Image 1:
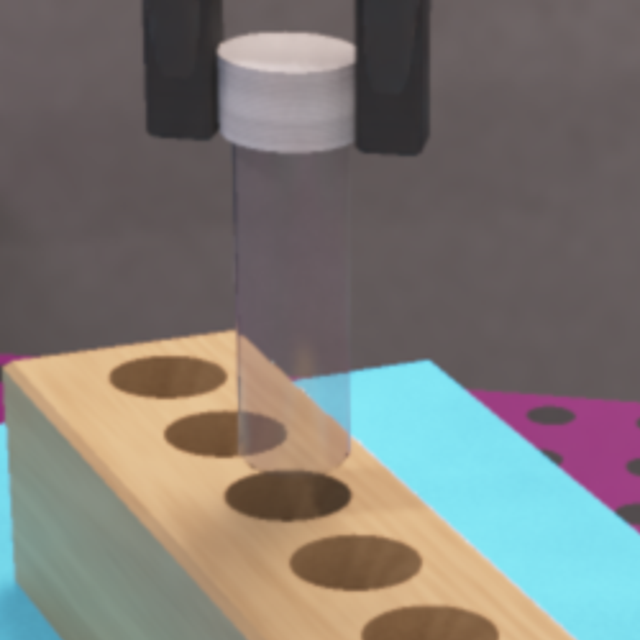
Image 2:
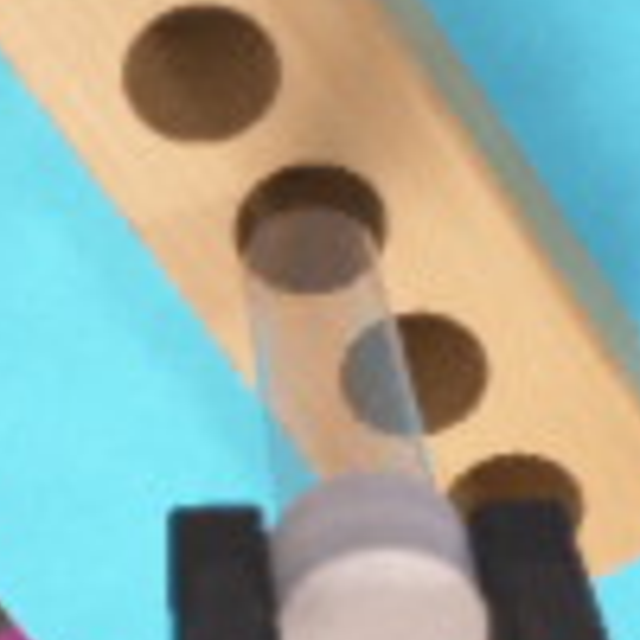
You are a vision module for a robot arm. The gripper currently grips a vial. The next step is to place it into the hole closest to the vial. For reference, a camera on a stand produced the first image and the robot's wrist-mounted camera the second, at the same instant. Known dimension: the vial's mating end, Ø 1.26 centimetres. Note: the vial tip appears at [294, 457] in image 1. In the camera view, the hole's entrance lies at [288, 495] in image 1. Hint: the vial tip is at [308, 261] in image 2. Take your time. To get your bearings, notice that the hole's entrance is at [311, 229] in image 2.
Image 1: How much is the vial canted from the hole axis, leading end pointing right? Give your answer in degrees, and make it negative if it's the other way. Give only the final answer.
0
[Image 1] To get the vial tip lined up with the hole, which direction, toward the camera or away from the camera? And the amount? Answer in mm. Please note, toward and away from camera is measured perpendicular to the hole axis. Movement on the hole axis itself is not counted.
0 mm
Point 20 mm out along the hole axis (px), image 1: [286, 335]
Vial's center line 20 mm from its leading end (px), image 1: [292, 296]
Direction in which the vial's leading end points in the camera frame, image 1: [-0.09, 0.90, 0.43]
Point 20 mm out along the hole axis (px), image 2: [336, 356]
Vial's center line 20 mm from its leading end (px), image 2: [334, 393]
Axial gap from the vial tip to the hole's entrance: 5 mm
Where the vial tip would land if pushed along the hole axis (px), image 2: [303, 233]
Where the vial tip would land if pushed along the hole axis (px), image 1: [295, 494]
